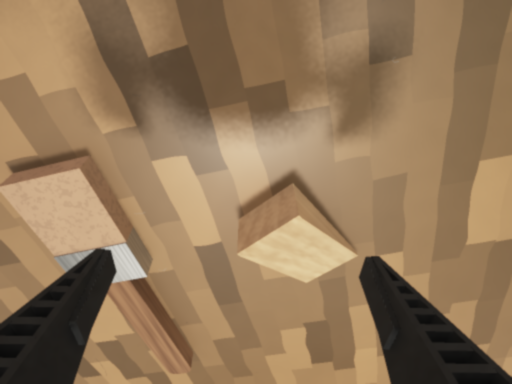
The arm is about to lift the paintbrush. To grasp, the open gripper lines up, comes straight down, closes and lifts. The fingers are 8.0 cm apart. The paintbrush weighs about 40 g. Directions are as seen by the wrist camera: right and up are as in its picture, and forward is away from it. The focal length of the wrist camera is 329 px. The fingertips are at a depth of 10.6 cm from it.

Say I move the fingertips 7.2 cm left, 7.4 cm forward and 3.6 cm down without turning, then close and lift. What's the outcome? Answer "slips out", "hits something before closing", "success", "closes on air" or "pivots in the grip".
closes on air
